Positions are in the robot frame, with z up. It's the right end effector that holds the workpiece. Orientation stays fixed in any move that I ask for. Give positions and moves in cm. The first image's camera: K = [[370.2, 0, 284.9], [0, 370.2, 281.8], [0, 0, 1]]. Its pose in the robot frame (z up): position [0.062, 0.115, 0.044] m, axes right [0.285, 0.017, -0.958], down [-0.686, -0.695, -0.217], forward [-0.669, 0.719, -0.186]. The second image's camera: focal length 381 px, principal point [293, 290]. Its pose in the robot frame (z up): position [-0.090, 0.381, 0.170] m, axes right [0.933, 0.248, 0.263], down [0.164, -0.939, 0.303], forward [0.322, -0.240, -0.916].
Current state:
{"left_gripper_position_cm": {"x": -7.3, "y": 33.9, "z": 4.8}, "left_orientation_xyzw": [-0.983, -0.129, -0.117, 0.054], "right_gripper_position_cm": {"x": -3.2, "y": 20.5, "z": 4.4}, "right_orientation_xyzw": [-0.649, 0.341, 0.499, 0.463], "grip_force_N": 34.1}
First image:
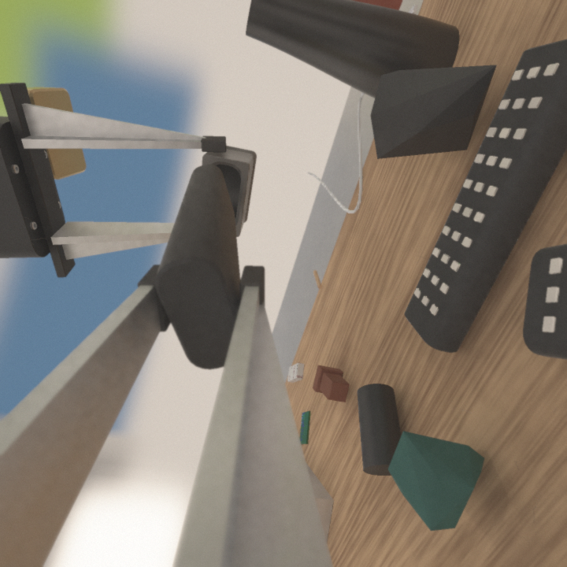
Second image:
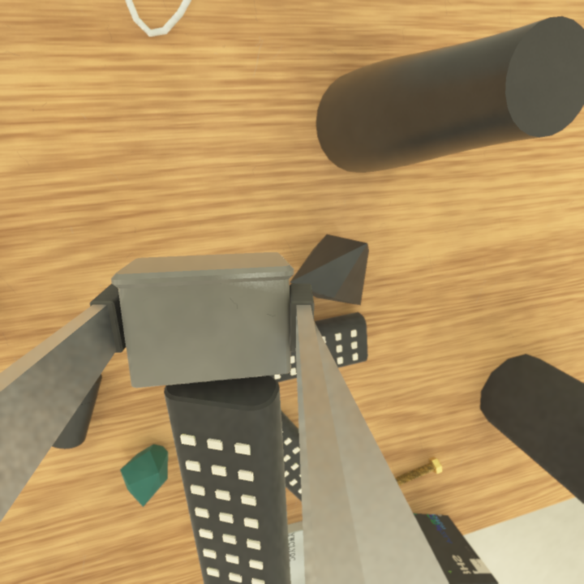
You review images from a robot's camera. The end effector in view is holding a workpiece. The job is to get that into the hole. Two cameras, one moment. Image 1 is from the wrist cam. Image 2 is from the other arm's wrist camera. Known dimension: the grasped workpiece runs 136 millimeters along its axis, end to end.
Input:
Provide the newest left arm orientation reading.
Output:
[-0.983, -0.129, -0.117, 0.054]
